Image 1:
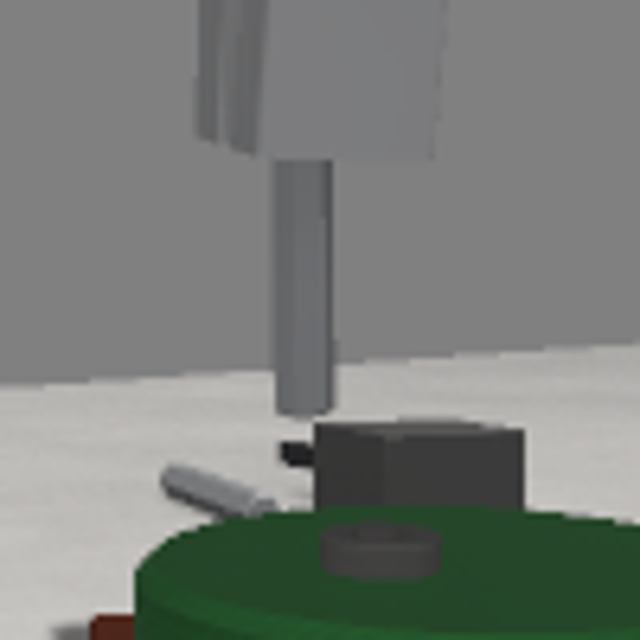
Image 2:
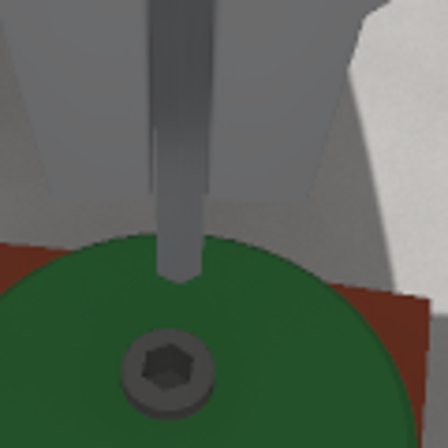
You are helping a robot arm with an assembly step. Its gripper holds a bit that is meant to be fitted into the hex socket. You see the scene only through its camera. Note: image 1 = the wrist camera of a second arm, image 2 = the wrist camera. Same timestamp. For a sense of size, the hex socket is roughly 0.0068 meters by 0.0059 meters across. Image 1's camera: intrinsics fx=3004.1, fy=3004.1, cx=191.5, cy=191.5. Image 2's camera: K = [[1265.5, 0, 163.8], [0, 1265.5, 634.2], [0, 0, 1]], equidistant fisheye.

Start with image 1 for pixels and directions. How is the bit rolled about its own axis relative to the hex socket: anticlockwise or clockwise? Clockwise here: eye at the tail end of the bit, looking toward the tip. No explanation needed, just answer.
Anticlockwise
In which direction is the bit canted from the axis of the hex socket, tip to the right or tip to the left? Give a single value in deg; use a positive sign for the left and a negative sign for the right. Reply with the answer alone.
-2
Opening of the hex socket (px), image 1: x=382, y=533
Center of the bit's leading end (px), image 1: x=304, y=413
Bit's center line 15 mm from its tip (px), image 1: x=302, y=255
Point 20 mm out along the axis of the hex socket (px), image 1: x=387, y=323
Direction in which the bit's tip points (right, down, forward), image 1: [0.02, 0.99, 0.10]
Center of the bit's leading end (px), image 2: x=179, y=264
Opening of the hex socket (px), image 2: x=168, y=366
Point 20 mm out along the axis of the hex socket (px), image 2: x=169, y=280
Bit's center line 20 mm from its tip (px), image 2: x=180, y=155
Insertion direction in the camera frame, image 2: [0.00, 0.27, 0.96]
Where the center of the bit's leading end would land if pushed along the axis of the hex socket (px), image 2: x=178, y=314
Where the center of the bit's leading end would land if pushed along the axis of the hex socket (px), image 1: x=302, y=533
